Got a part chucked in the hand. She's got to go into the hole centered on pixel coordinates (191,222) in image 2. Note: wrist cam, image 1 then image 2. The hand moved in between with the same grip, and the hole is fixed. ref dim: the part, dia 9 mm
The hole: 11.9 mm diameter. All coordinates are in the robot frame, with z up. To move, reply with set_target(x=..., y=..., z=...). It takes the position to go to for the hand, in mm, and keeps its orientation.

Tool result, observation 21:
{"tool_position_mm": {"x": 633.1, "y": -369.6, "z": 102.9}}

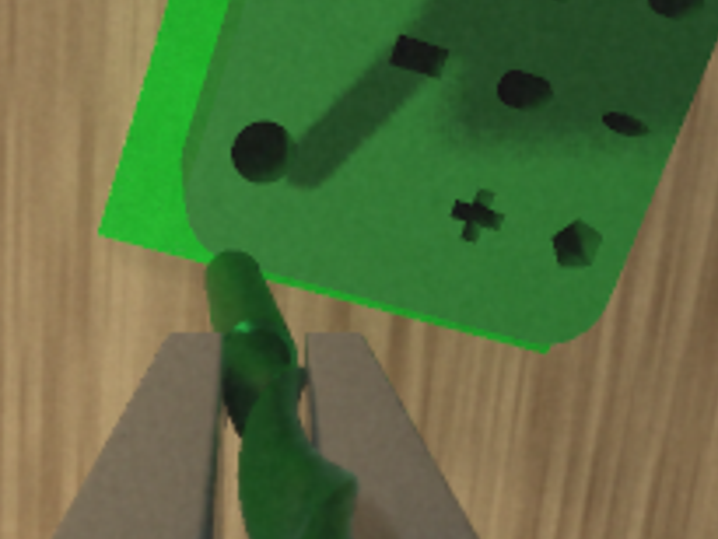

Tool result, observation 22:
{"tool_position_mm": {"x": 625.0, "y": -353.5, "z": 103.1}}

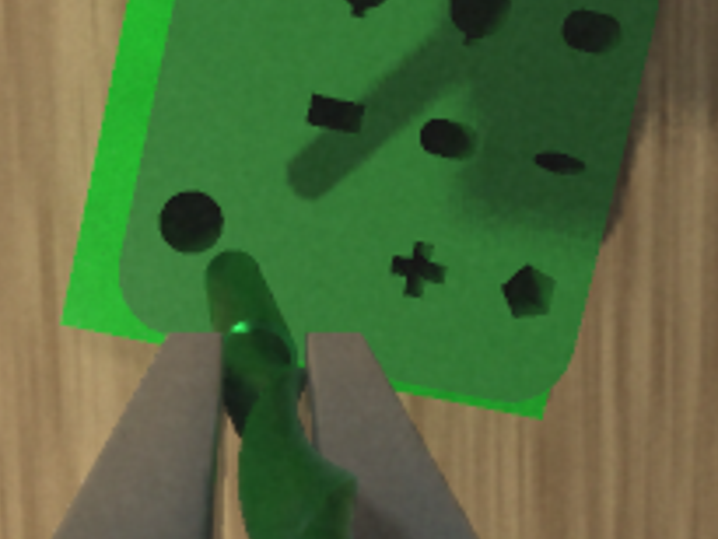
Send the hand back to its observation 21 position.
set_target(x=633.1, y=-369.6, z=102.9)
